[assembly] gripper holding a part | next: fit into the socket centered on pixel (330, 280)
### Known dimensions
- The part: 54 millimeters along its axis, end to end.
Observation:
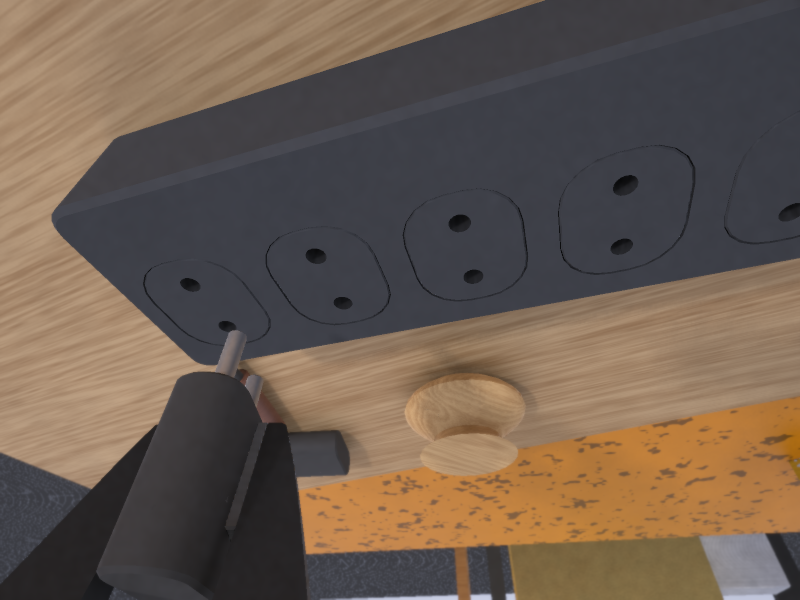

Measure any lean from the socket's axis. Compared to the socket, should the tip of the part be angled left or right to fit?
Left.

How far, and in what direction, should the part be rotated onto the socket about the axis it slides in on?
17 degrees counterclockwise

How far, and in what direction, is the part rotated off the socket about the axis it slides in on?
17 degrees clockwise

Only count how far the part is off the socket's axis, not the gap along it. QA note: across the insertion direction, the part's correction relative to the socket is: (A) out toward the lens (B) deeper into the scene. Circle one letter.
A

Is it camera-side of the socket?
No.

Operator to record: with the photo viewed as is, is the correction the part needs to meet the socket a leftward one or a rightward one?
Rightward
